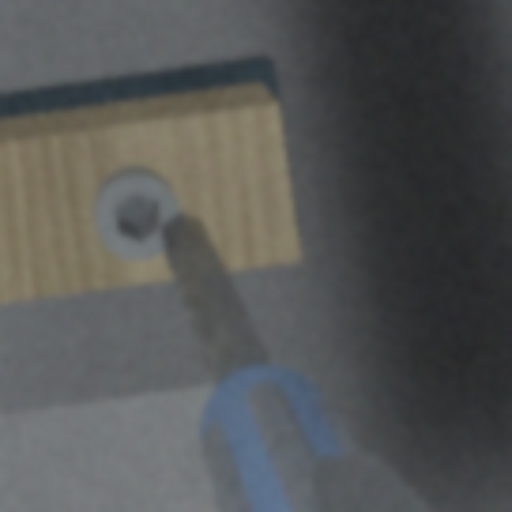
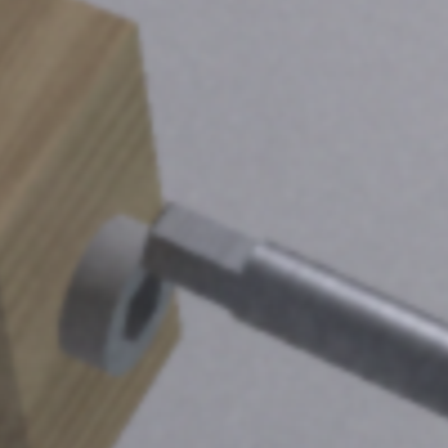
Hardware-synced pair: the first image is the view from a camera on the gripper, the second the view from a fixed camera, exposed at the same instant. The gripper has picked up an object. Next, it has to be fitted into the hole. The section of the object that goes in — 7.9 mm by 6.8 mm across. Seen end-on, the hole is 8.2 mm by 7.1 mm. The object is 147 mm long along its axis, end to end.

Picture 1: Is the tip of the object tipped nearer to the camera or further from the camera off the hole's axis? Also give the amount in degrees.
Further, 2 deg

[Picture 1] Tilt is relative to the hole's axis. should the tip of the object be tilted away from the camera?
no

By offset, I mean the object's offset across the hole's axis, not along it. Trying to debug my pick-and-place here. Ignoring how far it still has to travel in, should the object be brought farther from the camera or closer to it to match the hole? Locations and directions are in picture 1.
Closer

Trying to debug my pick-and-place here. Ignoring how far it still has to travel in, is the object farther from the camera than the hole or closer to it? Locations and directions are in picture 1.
Farther

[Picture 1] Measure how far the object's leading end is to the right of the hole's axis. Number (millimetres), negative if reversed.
6

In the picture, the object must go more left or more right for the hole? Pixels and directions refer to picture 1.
More left

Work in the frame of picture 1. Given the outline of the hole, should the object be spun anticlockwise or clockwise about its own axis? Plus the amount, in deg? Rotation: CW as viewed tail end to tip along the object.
Anticlockwise, 3 deg

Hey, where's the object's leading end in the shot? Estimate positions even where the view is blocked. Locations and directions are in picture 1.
x=182, y=234

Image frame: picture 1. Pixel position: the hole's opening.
x=137, y=217

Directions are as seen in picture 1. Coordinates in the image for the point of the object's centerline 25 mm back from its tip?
x=203, y=282

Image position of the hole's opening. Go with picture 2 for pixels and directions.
x=143, y=305

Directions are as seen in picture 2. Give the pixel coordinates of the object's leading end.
x=158, y=236

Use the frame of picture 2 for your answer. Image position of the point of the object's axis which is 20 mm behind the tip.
x=346, y=323

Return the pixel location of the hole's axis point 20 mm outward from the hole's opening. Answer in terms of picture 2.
x=333, y=386

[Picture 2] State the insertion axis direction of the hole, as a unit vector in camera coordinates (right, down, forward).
[-0.88, -0.33, 0.33]

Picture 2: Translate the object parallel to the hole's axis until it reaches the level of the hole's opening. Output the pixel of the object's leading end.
x=156, y=235

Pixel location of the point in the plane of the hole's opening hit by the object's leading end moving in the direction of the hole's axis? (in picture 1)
x=182, y=234
